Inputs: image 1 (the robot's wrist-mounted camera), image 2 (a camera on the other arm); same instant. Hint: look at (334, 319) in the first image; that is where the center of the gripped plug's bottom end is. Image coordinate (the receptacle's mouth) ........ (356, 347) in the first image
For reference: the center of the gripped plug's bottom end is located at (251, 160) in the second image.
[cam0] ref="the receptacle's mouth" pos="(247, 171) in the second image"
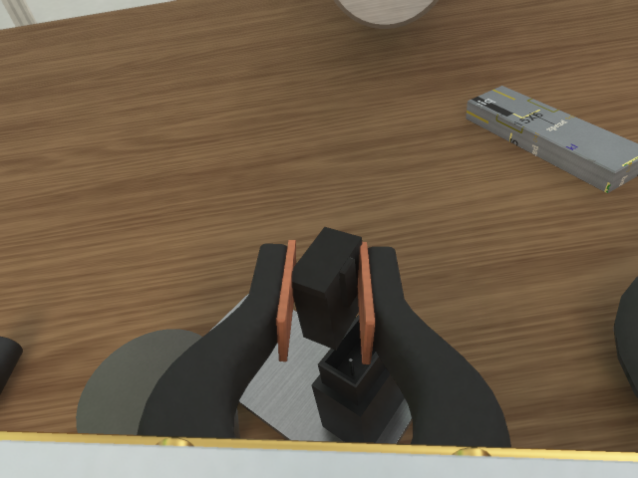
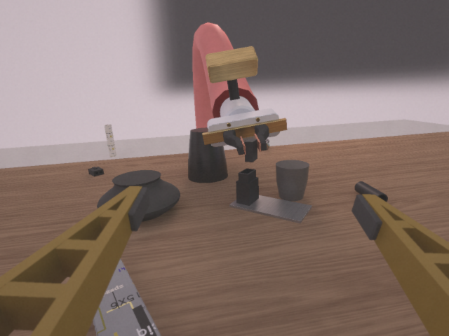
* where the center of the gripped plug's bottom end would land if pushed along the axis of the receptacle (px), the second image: (251, 170)
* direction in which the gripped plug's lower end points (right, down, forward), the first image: [0.12, 0.72, 0.68]
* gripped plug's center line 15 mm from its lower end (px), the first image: (327, 277)

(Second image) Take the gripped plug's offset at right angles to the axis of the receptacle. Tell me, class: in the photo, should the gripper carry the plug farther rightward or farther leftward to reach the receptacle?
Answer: It should carry it farther leftward.

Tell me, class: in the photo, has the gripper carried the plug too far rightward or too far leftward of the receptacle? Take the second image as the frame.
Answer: It has carried it too far rightward.
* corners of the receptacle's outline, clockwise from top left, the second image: (239, 172), (247, 168), (254, 169), (247, 173)
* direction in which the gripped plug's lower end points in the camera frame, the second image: [0.04, 0.96, 0.29]
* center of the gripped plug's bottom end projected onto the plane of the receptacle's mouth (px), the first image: (339, 346)

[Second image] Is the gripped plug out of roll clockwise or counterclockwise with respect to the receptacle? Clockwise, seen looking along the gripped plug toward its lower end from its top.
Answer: counterclockwise

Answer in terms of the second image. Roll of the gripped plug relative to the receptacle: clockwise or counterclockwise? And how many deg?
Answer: counterclockwise, 8°
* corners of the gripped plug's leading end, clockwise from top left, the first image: (333, 291), (364, 302), (336, 351), (303, 337)
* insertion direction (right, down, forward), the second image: [0.04, 0.96, 0.29]

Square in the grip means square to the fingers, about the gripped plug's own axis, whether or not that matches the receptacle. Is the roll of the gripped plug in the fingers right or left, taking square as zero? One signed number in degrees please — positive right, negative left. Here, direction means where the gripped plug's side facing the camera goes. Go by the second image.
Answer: -27
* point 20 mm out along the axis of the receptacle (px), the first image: (350, 297)
